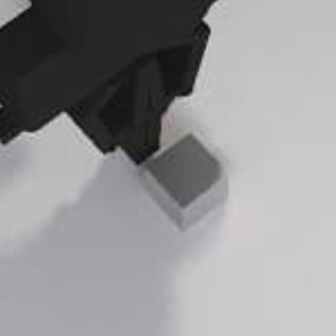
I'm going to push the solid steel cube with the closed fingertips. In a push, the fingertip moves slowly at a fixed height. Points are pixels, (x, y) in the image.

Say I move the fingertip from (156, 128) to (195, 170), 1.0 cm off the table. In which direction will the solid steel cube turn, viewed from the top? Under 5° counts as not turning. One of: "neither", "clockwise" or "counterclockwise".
clockwise
